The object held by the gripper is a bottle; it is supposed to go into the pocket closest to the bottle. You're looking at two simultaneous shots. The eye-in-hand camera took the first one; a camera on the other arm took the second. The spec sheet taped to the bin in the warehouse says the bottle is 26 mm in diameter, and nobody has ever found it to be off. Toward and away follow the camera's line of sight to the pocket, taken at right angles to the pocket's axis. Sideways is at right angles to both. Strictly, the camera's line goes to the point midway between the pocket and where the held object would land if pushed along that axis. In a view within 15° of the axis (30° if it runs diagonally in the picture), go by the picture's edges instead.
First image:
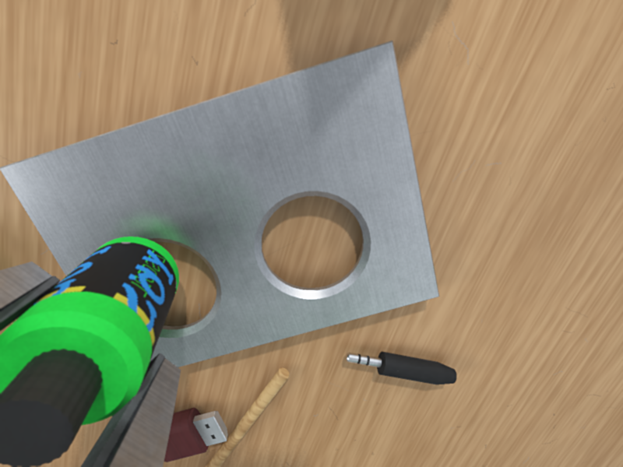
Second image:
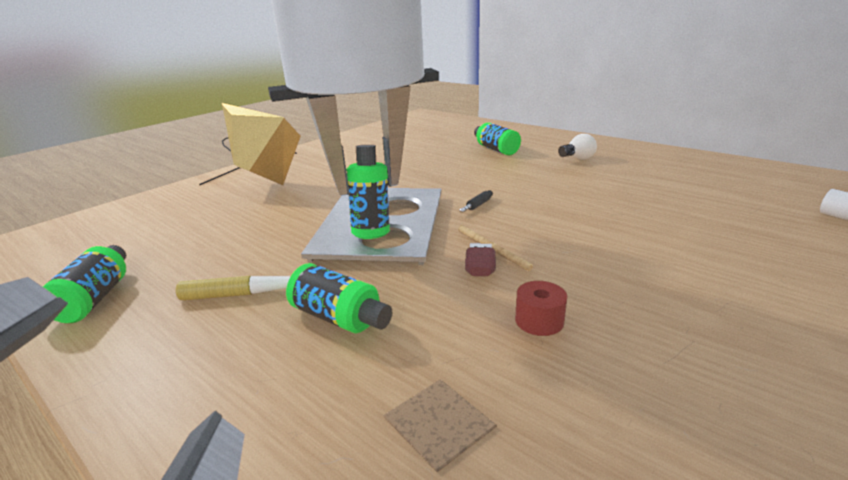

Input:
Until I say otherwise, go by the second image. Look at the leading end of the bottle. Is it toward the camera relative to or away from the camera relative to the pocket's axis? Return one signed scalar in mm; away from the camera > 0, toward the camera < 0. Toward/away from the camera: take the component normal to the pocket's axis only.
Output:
-1
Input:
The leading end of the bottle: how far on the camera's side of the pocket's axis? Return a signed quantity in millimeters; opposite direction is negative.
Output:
1
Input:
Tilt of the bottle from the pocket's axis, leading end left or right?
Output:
Left
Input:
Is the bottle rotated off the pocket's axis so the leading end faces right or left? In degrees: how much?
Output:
2 degrees left
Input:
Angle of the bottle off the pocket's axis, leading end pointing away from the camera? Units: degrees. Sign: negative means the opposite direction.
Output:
-9
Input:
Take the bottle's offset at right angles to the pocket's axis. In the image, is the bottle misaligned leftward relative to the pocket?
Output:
Yes
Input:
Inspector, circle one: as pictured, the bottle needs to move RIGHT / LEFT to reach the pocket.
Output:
Right
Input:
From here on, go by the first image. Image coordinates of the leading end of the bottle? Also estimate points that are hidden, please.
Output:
(136, 274)
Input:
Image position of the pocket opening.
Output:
(164, 290)
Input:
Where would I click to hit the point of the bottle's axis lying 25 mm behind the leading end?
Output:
(107, 316)
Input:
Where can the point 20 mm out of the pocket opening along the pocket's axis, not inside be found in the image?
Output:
(137, 327)
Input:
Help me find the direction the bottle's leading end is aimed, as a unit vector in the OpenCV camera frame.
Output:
[-0.19, -0.30, 0.93]
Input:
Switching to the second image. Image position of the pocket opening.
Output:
(385, 235)
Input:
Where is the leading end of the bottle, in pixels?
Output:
(370, 233)
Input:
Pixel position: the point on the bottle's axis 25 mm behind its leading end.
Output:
(368, 197)
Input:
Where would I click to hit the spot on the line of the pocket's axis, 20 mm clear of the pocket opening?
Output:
(383, 208)
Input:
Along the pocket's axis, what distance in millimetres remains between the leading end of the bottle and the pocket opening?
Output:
3 mm
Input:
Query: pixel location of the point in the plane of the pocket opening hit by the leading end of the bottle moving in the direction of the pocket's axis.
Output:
(371, 237)
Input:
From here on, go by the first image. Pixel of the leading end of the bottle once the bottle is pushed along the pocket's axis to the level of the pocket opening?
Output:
(140, 269)
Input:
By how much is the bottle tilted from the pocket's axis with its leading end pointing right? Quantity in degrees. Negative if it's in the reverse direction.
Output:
-5
